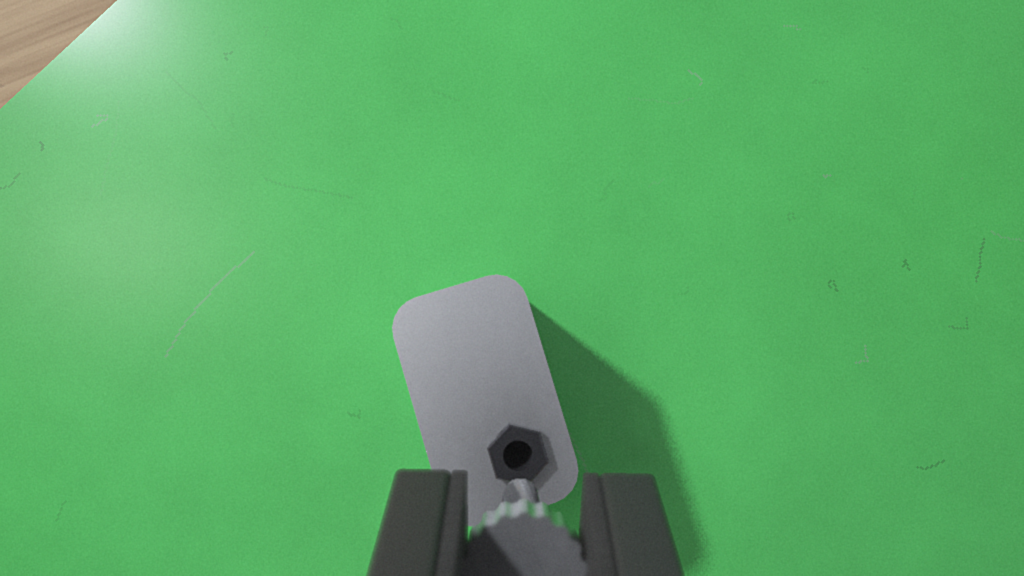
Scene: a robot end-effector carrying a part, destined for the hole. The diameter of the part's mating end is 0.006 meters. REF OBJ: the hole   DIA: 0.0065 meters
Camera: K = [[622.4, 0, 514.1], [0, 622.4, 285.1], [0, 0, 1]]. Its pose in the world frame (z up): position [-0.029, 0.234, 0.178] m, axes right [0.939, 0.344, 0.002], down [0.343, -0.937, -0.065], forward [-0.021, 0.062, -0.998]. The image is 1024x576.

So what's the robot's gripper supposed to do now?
It's lined up and straight, so slide it straight in.
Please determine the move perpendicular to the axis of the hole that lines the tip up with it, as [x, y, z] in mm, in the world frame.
[-0.2, 0.0, 0.0]
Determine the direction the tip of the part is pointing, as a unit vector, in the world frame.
[0.00, 0.01, -1.00]
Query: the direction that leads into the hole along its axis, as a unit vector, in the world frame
[0.00, 0.00, -1.00]
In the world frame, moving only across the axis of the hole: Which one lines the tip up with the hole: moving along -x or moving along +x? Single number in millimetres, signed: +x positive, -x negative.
-0.2
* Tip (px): (520, 496)
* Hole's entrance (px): (517, 455)
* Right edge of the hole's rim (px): (532, 455)
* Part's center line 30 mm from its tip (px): (523, 569)
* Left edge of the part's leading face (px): (502, 496)
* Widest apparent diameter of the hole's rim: 31 px
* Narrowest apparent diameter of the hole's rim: 30 px
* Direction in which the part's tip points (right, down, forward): [0.00, 0.06, 1.00]
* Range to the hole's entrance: 13.8 cm
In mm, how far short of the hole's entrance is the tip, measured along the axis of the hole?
Hard to tell from nearly end-on: roughly 28 to 43 mm. A side view would settle it.
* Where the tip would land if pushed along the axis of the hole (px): (518, 455)
